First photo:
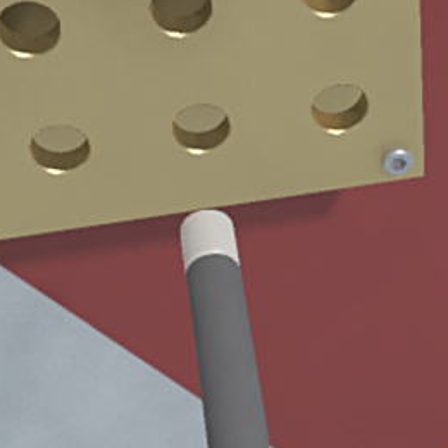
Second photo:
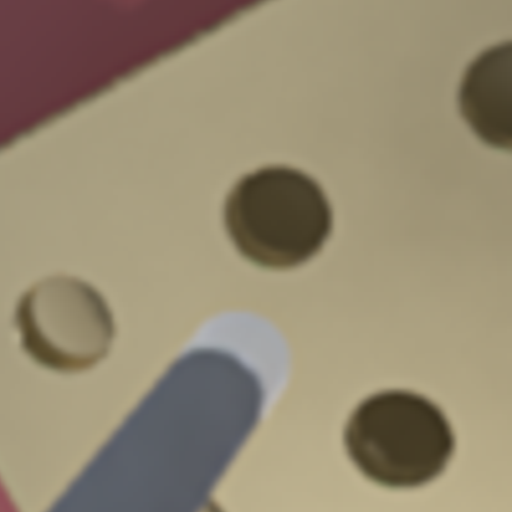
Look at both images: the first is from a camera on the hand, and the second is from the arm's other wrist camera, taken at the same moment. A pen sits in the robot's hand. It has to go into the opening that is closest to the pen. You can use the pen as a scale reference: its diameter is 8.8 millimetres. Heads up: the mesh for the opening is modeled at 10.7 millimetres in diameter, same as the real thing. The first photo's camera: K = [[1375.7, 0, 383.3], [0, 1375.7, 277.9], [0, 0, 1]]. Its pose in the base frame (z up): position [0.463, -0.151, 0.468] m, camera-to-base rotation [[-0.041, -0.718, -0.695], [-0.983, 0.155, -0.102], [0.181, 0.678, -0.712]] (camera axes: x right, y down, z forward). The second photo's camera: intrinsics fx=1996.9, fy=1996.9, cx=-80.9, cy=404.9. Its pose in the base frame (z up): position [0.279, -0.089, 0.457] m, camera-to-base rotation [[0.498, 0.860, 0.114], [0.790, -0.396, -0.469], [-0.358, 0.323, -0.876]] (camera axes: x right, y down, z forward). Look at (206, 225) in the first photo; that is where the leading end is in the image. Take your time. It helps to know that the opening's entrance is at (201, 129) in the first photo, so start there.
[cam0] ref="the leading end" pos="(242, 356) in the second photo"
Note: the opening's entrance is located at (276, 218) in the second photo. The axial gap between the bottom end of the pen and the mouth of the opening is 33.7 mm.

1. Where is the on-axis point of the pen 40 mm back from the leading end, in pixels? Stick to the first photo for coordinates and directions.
(232, 404)
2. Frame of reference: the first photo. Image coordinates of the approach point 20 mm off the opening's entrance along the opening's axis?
(211, 196)
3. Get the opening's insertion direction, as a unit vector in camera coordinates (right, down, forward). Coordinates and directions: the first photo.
[-0.18, -0.68, 0.71]
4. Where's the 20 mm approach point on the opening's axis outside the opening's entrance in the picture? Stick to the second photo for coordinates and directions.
(233, 269)
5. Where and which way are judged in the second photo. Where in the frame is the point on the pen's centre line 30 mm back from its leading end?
(151, 477)
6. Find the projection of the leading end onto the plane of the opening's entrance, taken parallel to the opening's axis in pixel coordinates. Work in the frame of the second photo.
(314, 256)
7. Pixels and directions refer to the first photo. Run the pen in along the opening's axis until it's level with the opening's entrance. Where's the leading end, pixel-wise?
(190, 107)
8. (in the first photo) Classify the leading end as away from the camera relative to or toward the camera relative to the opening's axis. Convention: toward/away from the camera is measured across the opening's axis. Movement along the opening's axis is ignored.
Toward
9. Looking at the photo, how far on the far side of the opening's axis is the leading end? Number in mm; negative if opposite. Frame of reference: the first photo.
-5.2
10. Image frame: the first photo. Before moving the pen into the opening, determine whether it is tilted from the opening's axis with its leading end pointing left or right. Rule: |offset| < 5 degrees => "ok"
ok
